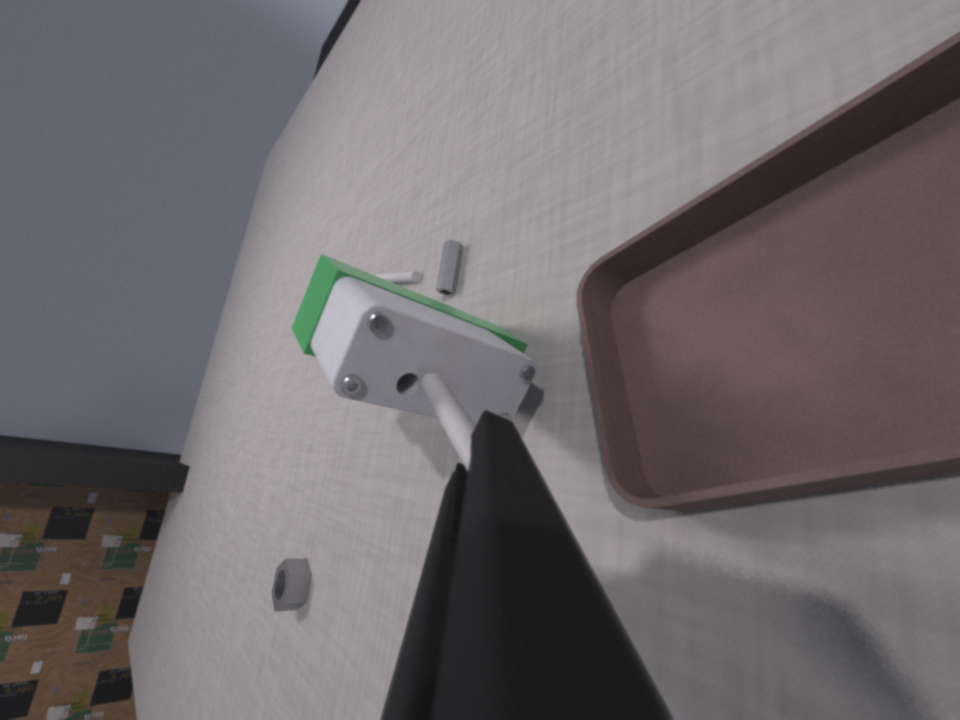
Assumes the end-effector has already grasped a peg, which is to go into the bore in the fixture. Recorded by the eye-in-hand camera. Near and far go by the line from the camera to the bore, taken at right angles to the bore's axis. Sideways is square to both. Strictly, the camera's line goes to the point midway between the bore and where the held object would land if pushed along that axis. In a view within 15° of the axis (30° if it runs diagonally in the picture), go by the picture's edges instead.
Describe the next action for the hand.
Tilt the peg's back end 6 degrees right and 5 degrees away from the camera, pivoting on its leading end. Move the peg 6 mm left and 5 mm toward the camera. Then guide it straight in.
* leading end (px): [431, 382]
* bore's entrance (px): [408, 384]
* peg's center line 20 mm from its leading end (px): [448, 411]
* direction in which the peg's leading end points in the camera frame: [-0.37, -0.40, 0.84]
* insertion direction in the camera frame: [-0.49, -0.38, 0.78]
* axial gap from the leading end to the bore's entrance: 2 mm
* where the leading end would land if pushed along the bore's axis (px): [429, 380]
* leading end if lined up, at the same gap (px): [409, 386]
